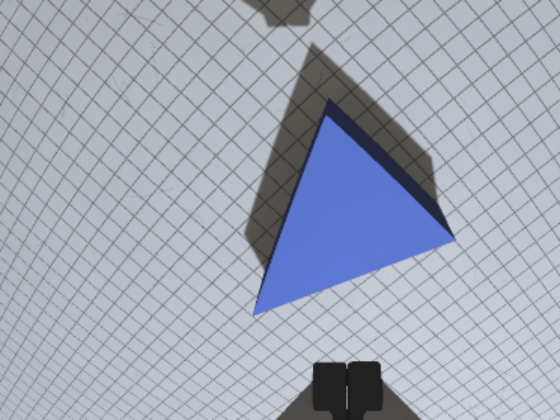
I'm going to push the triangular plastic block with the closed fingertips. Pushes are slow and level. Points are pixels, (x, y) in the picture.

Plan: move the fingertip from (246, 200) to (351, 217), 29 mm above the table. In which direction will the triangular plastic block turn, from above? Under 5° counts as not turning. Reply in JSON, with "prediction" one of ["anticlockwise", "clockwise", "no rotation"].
{"prediction": "no rotation"}
